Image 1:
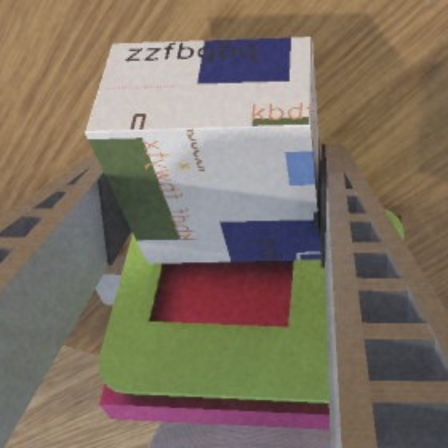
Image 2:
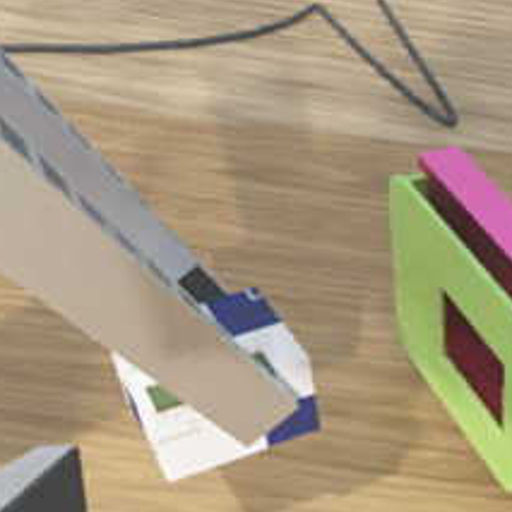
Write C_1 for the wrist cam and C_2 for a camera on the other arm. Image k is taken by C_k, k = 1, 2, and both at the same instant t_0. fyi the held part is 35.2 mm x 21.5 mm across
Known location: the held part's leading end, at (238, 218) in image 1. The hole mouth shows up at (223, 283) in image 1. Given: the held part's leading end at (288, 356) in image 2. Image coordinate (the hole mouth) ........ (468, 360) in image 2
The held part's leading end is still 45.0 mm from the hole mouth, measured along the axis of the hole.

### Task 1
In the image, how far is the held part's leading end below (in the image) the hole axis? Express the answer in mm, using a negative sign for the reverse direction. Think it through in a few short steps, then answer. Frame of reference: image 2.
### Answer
Leading end at (288, 356), hole at (468, 360)
Gap along the axis ≈ 45.0 mm
Pushed straight in, it lands at (451, 310)
Its miss has a component of 53.5 px up in the image
Scale that way ≈ 3.85 px/mm
Offset = 53.5 / 3.85 = 13.9 mm
Answer: -13.9
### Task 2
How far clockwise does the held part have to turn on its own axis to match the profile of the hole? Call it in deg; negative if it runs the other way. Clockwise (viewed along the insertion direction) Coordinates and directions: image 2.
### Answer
3
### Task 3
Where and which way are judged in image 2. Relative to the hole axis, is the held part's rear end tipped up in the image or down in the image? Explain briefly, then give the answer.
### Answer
Leading end at (288, 356)
30 mm back along its center line: (171, 394)
If it were straight, that would be at (170, 390)
The difference has a component of 3.7 px down in the image
At about 4.22 px/mm, that's 3.7 / 4.22 = 0.9 mm
Its rear end leans asin(0.9 / 30) = 2° that way, so its leading end points up in the image
Answer: down
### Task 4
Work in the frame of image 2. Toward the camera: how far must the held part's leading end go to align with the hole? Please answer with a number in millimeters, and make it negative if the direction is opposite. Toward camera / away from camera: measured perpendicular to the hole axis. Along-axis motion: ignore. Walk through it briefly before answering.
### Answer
Image 2: leading end at (288, 356), hole at (468, 360)
Image 1: leading end at (238, 218), hole at (223, 283)
Let g be the gap along the axis, d the offset away from image 2's camera, and s the offset downward in image 2
s ≈ -13.9 mm
In image 2 it looks 42.7 mm out along the axis: 0.94 g + 0.34 d + 0.01 s = 42.7
In image 1 it looks 6.2 mm across the axis (right is positive): 0.94 d - 0.34 s = 6.2
Solving: g = 45.0 mm, d = 1.6 mm
Answer: 1.6
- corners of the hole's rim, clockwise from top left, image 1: (164, 244), (294, 249), (288, 325), (147, 319)
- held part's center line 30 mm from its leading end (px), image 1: (213, 118)
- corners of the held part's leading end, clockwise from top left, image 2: (256, 286), (309, 358), (321, 429), (270, 355)
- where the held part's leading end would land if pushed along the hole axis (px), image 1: (256, 316)
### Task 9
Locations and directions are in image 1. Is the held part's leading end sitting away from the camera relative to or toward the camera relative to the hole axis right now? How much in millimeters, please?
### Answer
toward, 12.3 mm
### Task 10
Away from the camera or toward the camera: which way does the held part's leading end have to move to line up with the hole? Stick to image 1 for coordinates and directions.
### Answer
away
